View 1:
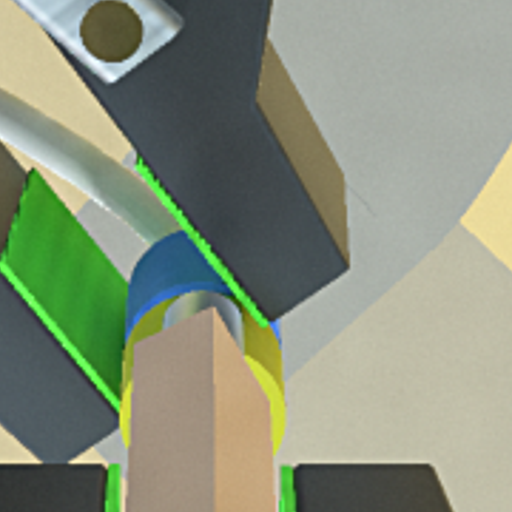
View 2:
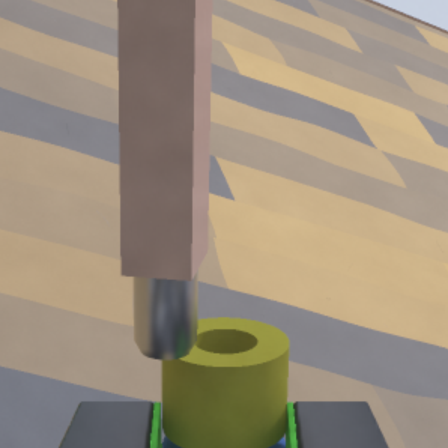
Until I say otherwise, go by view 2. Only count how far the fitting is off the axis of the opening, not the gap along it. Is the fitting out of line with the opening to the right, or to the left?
left
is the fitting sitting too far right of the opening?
no
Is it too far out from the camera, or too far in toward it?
Too far in toward the camera, 7 mm.
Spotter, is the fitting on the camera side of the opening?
Yes
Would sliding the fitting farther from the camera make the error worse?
No
